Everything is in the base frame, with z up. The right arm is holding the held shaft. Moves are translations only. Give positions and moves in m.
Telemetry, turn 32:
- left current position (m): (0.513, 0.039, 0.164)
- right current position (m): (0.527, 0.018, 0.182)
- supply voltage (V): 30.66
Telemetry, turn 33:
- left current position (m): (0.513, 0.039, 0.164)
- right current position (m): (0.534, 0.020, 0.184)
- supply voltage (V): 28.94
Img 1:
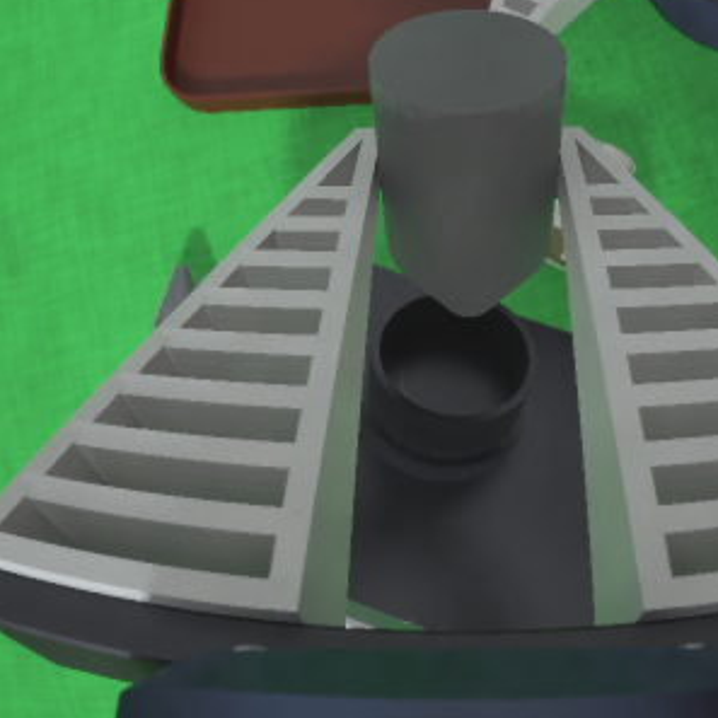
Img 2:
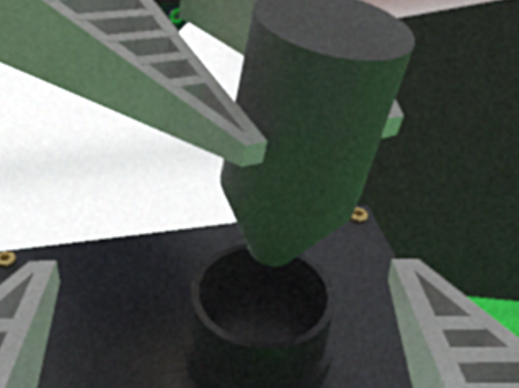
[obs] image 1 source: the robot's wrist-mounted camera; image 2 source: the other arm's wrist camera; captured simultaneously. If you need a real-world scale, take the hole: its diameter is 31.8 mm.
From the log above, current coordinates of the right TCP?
(0.534, 0.020, 0.184)
